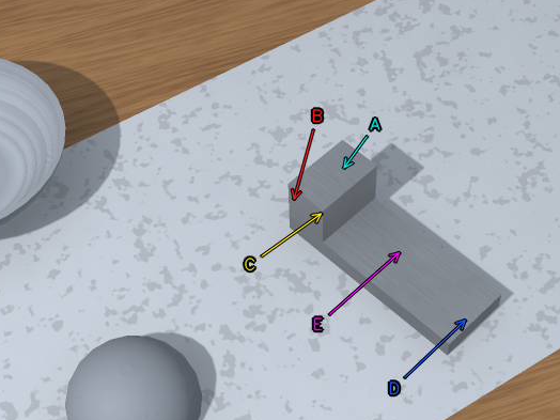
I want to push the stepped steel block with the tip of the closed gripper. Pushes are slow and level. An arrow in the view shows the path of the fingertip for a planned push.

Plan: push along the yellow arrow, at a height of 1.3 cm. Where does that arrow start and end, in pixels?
From [261, 256] to [321, 213]

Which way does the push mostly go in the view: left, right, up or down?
right

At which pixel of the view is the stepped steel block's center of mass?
[371, 235]

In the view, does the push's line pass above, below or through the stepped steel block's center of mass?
Above it

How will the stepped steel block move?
It slides, and turns clockwise by about 30° (seen from above).
